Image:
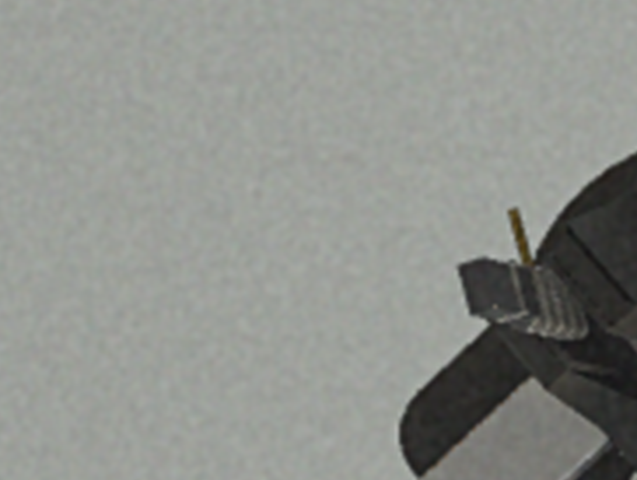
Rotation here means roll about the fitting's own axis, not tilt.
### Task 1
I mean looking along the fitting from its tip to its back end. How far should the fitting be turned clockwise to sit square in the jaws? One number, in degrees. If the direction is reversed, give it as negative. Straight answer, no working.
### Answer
-25.7
